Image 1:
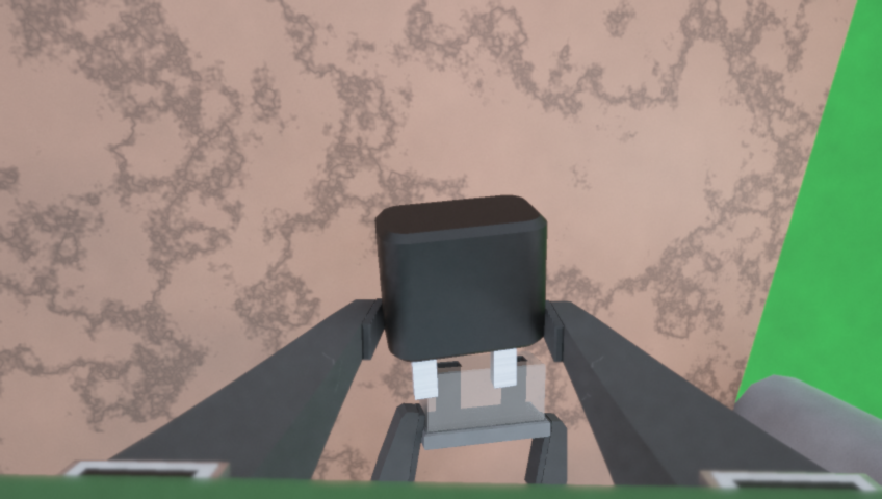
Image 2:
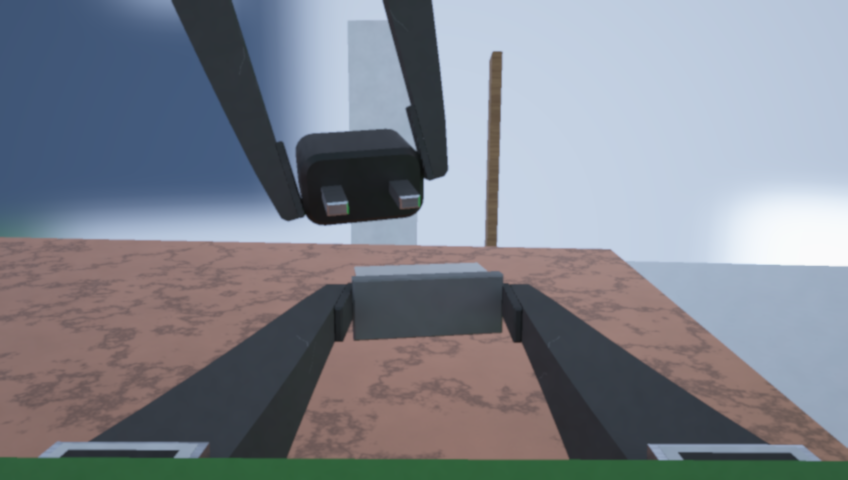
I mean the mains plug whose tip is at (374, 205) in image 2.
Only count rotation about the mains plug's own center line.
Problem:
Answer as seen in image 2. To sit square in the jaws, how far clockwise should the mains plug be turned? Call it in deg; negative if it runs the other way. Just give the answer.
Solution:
-12.3
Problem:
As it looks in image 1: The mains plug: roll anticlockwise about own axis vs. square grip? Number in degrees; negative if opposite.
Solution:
+12.3
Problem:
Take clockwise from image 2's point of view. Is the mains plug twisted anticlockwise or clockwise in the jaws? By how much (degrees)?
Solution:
Clockwise, 12.3 degrees
